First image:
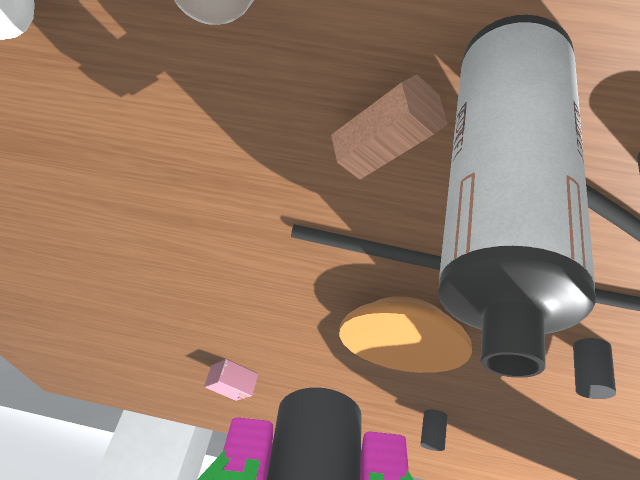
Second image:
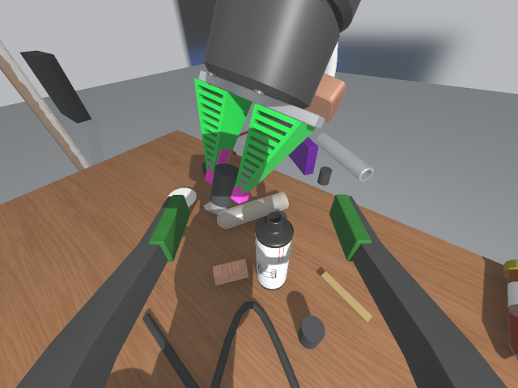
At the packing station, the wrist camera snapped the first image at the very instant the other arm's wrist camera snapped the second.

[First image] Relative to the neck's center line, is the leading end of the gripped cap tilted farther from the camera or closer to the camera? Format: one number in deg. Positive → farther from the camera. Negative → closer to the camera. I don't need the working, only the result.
17

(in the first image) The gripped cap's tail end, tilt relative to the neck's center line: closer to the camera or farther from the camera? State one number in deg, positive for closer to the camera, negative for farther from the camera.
17

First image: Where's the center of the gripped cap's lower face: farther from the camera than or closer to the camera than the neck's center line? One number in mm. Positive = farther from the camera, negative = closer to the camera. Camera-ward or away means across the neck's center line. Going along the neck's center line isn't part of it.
14.8

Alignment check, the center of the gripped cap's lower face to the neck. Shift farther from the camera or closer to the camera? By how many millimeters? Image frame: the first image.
14.8 mm closer

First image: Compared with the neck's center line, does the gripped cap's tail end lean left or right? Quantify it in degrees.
9° right

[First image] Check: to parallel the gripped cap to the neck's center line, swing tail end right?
No
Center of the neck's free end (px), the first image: [512, 365]
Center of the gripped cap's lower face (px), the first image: [319, 412]
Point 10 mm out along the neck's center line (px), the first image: [511, 413]
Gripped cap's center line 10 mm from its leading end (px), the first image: [316, 453]
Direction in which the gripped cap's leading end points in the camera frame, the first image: [0.08, -0.60, 0.80]
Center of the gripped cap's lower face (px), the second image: [222, 199]
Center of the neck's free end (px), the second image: [274, 217]
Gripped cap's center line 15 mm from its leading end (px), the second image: [225, 183]
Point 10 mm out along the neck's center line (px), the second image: [275, 208]
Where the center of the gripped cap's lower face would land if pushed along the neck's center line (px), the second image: [224, 210]
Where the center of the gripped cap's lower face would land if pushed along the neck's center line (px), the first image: [330, 362]

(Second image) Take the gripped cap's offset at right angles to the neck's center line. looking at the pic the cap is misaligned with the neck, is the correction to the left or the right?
to the right

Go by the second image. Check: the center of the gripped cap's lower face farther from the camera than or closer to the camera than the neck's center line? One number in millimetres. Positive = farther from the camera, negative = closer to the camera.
11.4

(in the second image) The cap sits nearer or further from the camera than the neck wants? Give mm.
Further, 11.4 mm.
